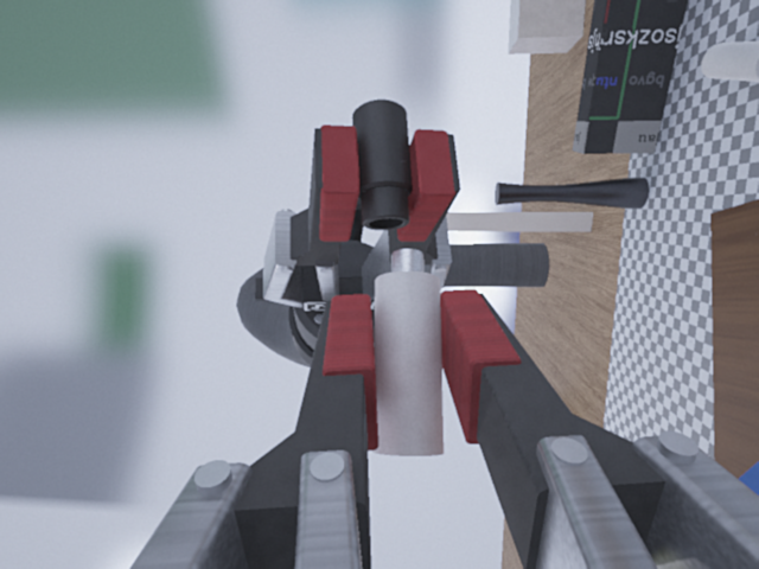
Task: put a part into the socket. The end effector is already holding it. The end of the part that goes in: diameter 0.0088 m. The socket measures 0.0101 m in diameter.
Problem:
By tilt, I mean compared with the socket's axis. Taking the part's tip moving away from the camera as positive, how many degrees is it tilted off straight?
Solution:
7°
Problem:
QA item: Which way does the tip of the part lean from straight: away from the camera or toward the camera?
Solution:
The tip leans 7° away from the camera.
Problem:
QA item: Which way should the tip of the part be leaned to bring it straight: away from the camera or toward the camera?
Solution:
The tip should be leaned 7° toward the camera.
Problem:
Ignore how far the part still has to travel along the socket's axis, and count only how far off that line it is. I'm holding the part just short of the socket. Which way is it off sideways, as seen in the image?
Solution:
Right.
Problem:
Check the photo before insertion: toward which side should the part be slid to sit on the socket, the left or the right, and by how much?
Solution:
The left, 5.5 mm
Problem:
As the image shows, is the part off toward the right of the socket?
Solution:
Yes
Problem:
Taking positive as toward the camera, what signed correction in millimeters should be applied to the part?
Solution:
-3.1 mm
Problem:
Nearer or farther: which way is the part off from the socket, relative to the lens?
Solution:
Nearer
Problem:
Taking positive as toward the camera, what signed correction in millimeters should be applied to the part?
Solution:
-3.1 mm
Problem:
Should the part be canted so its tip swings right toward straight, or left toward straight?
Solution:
Left
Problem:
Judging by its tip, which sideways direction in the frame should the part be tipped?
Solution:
Left
